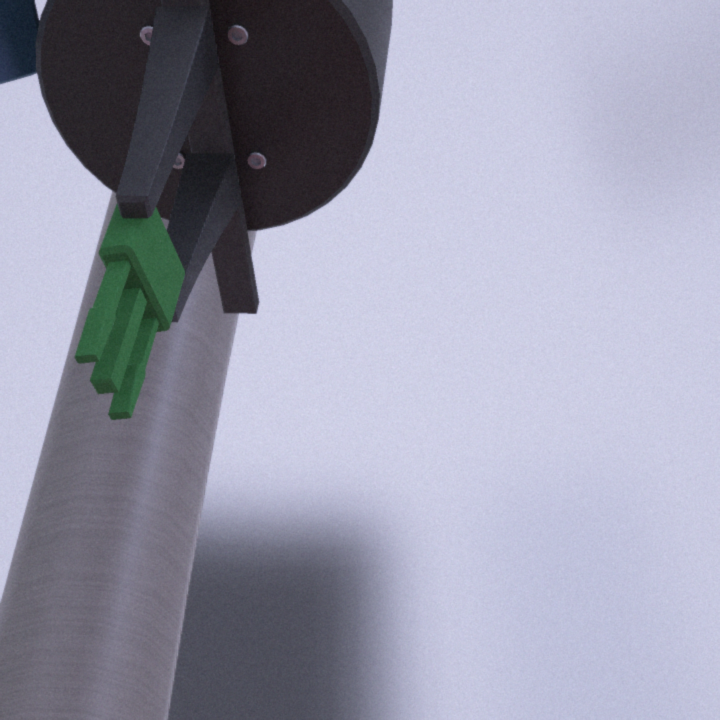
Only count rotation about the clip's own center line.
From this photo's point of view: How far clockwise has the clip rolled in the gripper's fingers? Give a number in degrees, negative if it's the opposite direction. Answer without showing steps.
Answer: -9
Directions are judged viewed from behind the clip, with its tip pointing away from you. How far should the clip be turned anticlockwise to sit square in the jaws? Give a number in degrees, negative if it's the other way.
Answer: 9
